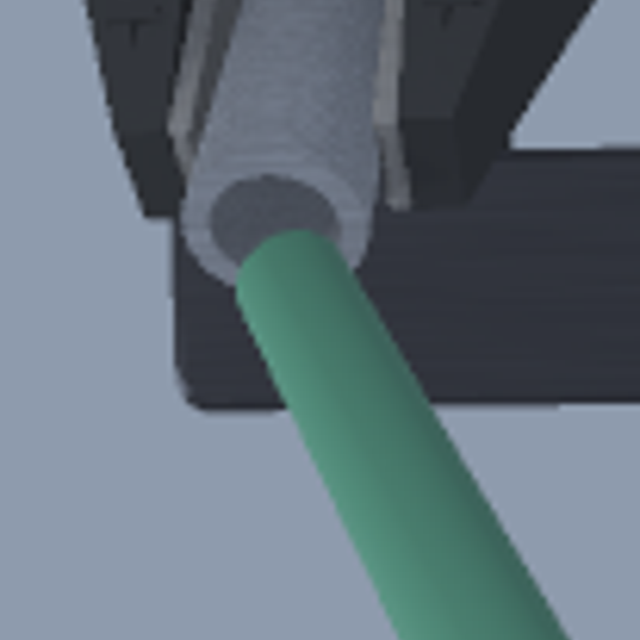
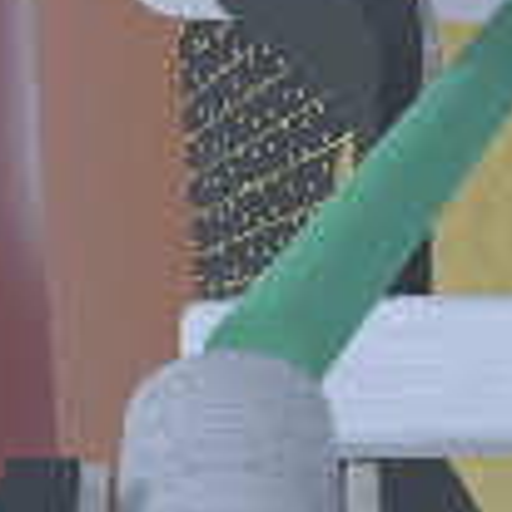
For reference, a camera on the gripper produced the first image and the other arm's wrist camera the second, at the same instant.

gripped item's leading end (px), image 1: (291, 281)
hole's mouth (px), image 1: (274, 227)
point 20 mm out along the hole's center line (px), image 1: (231, 430)
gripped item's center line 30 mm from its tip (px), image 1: (425, 533)
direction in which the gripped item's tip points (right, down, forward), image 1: [-0.39, -0.61, 0.69]
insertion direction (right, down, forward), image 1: [0.00, -0.78, 0.62]
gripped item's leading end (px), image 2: (257, 368)
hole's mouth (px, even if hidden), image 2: (229, 428)
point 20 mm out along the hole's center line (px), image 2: (229, 244)
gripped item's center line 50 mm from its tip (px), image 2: (460, 112)
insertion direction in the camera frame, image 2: [0.00, 0.63, -0.78]
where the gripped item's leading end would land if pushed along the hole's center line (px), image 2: (258, 422)
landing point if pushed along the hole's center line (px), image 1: (301, 232)
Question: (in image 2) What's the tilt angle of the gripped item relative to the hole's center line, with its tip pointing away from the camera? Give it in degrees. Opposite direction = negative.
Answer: -10
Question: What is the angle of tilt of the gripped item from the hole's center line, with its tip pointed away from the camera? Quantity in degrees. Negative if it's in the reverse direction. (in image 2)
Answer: -10
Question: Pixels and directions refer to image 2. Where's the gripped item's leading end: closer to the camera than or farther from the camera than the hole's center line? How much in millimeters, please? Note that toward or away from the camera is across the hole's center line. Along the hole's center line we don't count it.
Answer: closer, 0.6 mm
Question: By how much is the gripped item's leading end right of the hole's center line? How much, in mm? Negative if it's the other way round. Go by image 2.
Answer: 1.9
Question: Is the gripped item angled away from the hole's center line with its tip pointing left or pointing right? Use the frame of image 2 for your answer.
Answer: left
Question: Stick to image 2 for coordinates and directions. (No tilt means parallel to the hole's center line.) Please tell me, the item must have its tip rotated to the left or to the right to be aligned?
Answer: To the right.
